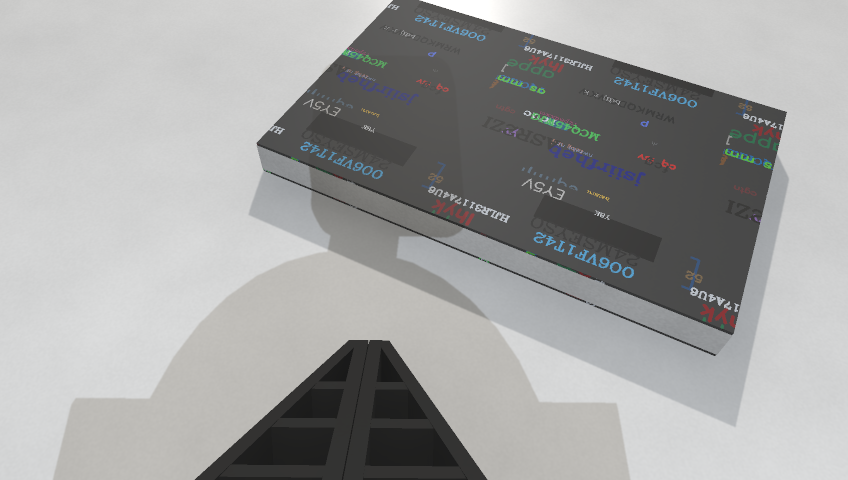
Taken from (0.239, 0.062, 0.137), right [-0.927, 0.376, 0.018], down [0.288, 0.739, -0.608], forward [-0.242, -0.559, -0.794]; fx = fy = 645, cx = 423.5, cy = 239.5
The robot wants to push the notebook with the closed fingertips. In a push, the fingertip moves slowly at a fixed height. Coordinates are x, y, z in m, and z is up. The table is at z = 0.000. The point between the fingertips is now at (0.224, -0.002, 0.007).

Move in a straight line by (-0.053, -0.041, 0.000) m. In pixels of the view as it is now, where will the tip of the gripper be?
(500, 176)

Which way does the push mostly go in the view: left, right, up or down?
up

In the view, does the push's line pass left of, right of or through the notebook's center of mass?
Through it

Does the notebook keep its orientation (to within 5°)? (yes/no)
yes

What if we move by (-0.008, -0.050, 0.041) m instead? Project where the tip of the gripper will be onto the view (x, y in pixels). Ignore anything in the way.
(320, 73)
